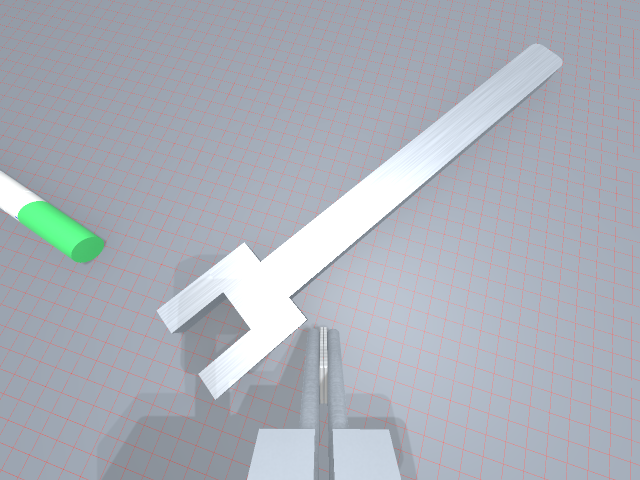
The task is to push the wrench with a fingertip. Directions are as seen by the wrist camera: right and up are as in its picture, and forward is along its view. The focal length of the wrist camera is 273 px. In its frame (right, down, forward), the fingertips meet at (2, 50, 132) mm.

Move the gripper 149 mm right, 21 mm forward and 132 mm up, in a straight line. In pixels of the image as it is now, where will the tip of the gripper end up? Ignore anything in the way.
(588, 92)

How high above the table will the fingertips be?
23 mm

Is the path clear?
Yes.

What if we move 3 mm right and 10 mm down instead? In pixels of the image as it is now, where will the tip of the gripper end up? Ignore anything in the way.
(329, 363)
